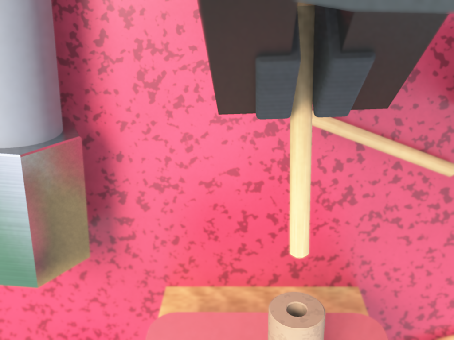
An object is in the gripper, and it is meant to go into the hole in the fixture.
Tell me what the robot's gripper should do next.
It's lined up and straight, so guide it straight in.
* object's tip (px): [299, 254]
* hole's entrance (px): [296, 309]
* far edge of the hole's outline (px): [297, 302]
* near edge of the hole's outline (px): [296, 316]
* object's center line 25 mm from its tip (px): [300, 158]
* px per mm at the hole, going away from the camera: 2.6
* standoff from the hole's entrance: 16.7 mm
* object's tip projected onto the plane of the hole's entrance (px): [296, 308]
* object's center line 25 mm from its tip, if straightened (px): [303, 160]
